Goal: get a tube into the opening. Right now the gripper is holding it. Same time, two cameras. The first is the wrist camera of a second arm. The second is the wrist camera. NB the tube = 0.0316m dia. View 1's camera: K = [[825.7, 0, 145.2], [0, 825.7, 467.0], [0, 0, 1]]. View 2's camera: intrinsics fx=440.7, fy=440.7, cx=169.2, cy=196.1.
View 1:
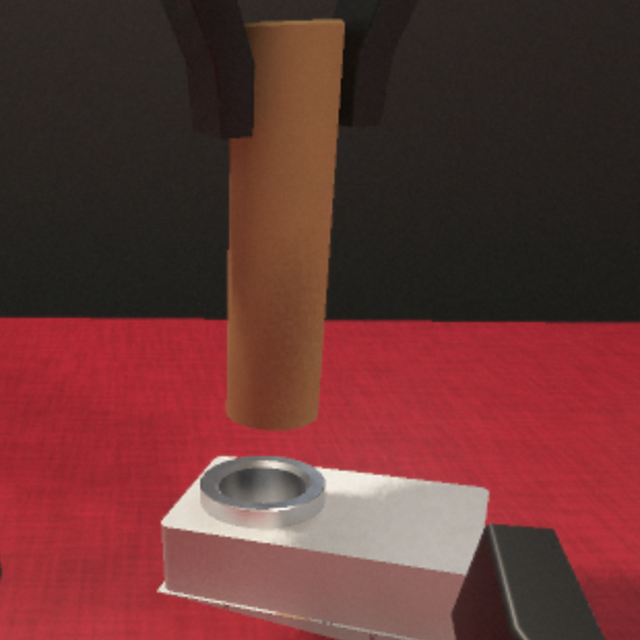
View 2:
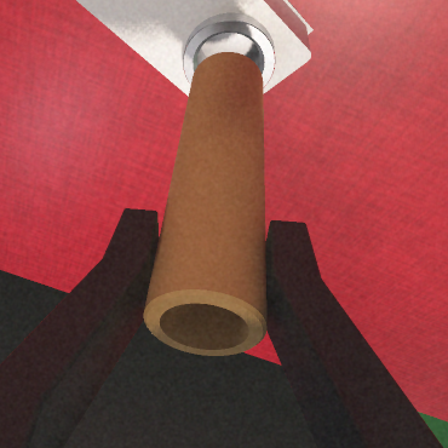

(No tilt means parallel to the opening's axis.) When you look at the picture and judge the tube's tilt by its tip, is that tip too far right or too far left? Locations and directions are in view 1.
The tip is too far left.
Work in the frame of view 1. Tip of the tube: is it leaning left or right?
Left.
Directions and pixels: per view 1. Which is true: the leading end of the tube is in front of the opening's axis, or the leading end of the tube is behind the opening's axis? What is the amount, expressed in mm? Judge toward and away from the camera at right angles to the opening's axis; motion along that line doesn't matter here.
In front, 6.9 mm
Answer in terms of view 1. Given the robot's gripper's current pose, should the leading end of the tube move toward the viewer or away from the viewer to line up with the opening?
Away
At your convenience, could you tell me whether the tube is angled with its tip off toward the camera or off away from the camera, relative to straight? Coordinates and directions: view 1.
Away
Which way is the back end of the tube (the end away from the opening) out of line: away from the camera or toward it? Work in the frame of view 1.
Toward it
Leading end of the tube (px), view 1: (271, 411)
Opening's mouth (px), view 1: (262, 480)
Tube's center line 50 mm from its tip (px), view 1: (277, 268)
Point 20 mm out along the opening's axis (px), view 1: (261, 431)
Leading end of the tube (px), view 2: (227, 85)
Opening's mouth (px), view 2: (228, 64)
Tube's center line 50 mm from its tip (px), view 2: (220, 155)
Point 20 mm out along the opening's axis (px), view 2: (226, 87)
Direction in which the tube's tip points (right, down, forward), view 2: [0.14, -0.70, 0.70]
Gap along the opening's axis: 30.2 mm
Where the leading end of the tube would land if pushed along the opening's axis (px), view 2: (229, 50)
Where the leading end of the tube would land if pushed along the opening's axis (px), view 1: (271, 489)
